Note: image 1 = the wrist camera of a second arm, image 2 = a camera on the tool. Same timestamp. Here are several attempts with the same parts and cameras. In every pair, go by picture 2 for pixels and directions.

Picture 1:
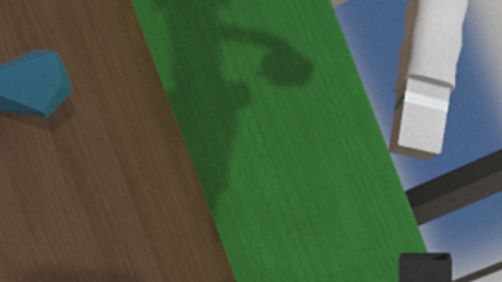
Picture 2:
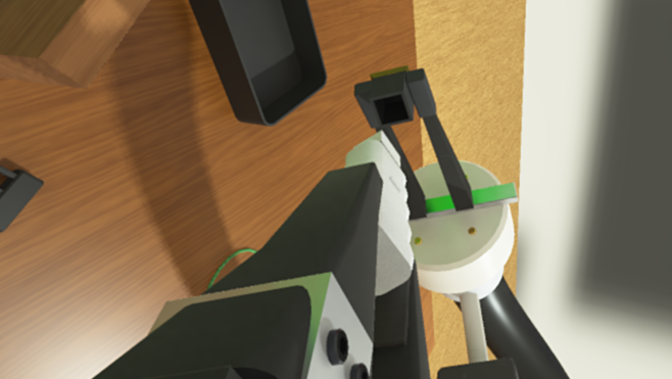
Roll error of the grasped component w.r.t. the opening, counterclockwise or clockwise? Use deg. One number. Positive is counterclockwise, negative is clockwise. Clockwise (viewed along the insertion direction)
+16
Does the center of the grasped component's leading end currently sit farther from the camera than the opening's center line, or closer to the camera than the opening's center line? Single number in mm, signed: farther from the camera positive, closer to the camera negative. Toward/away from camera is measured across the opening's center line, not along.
+1
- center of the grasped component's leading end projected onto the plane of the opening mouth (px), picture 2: (383, 111)

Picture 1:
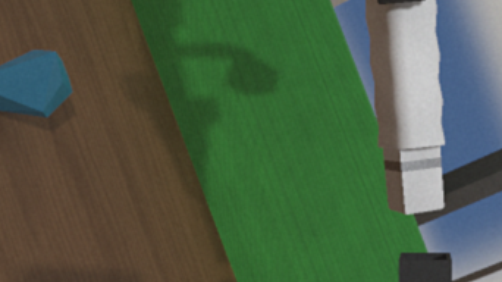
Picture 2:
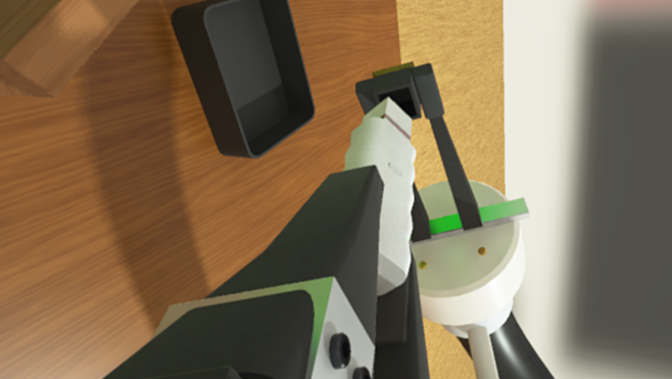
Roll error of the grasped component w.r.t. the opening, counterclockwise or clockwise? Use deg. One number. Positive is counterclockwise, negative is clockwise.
+26
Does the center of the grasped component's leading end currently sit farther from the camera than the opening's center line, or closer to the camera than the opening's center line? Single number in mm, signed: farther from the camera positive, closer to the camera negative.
-1
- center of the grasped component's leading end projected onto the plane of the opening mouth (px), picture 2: (389, 102)

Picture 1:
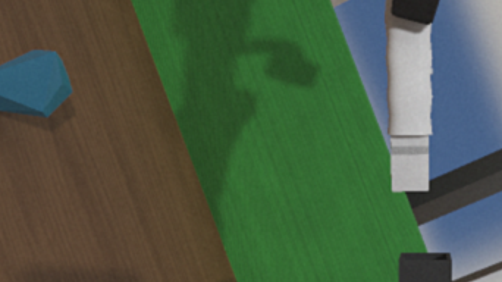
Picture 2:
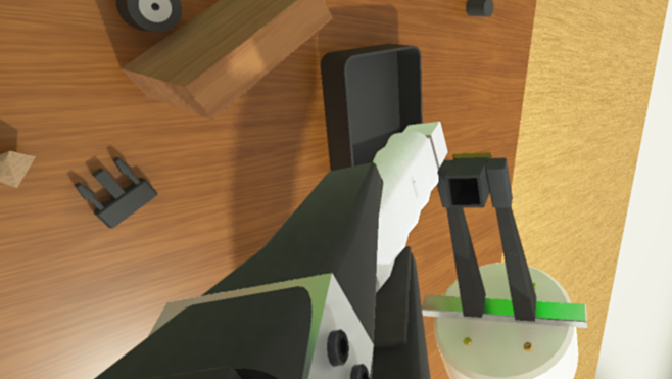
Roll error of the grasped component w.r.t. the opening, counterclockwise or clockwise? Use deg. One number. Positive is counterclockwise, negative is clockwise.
+3
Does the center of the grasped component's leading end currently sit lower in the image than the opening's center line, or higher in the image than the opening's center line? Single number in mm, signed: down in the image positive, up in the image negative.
-31
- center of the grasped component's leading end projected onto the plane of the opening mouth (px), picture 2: (441, 122)
